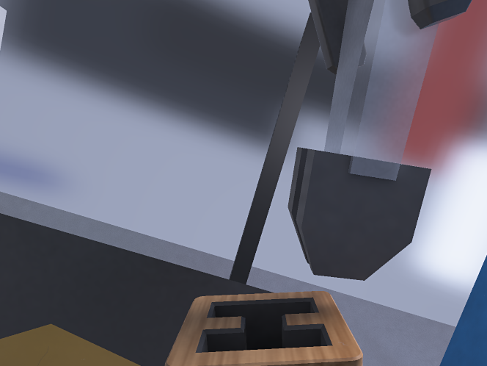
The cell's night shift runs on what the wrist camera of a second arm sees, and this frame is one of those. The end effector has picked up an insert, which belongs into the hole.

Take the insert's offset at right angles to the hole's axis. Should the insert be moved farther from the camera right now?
No
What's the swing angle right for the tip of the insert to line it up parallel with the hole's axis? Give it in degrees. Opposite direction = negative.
10
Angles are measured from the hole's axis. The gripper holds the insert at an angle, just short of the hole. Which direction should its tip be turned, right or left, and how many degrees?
Right, 10 degrees
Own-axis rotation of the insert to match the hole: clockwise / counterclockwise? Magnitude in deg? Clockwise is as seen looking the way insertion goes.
2° clockwise
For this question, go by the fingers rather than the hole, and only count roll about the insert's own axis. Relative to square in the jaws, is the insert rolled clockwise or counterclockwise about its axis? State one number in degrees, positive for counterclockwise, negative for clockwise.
-9
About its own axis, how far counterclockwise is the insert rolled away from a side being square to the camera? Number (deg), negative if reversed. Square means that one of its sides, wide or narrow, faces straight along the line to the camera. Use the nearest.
17
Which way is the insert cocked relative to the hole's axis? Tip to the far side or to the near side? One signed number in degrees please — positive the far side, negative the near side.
2
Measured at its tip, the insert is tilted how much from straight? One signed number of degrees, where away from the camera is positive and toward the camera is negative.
+2°
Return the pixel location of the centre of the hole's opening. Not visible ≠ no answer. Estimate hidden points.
[263, 320]
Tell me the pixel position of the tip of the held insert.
[333, 269]
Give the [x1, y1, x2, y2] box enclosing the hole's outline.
[202, 299, 327, 349]
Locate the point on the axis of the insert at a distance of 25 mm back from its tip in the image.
[356, 157]
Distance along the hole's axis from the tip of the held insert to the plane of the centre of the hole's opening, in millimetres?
8 mm
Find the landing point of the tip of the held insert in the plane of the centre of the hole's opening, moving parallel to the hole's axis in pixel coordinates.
[332, 299]
